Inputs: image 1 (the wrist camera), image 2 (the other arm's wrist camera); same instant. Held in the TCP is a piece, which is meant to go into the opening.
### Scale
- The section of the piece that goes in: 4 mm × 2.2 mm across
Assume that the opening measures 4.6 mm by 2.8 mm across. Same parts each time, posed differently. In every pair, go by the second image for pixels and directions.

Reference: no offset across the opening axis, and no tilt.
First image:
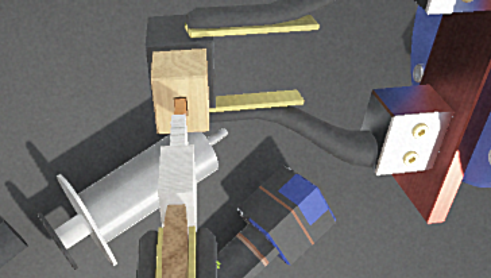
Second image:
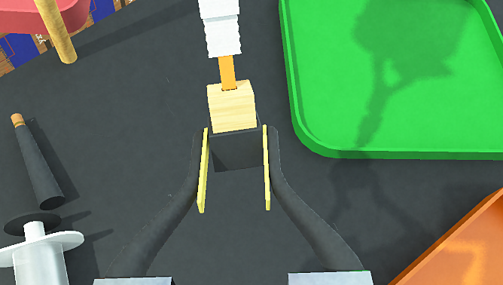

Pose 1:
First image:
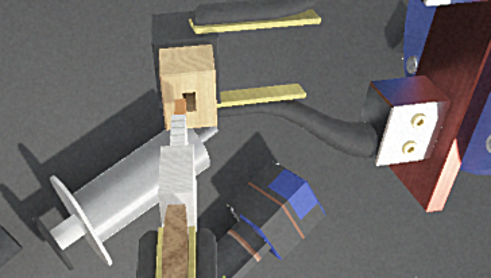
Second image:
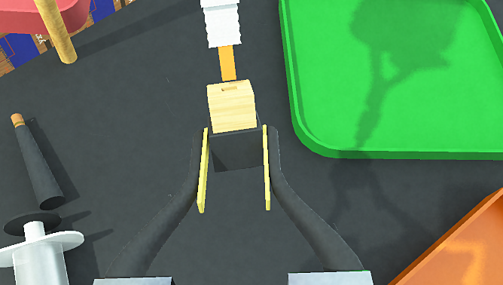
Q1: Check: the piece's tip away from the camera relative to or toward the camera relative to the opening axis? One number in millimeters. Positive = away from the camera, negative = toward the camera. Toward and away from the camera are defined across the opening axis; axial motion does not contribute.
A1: +2

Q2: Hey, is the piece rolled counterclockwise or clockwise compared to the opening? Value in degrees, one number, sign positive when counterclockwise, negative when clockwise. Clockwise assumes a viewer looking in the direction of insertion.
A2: 0.0

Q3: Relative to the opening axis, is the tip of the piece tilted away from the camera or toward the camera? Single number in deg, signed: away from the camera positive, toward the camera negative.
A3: -2.7

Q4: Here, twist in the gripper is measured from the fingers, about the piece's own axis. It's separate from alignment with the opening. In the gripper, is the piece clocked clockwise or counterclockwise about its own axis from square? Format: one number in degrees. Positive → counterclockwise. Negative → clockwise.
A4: 0.0

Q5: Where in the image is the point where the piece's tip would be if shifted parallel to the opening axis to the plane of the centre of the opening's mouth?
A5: [230, 86]
